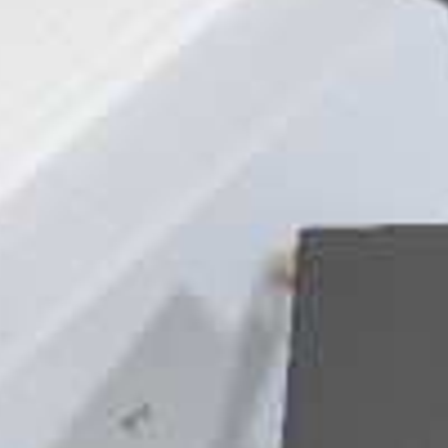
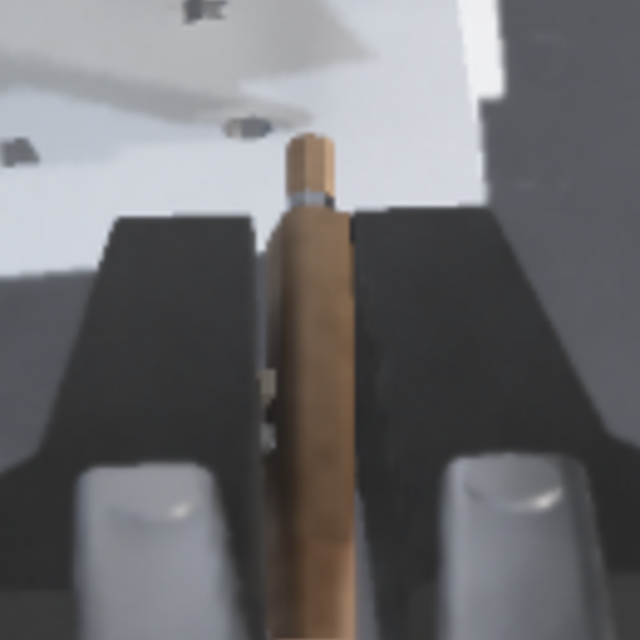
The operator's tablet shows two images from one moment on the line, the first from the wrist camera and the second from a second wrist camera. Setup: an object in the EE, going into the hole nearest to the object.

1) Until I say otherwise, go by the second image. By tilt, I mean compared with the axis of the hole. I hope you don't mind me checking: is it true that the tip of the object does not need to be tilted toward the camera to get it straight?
Yes
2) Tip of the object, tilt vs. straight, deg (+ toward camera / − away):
2°
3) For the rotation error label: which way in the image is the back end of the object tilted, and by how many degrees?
Left, 3°
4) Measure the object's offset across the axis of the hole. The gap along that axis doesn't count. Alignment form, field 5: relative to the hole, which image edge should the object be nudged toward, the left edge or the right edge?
Left edge
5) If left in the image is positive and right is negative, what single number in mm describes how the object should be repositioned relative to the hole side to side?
+4.6 mm
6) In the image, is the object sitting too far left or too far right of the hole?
Right
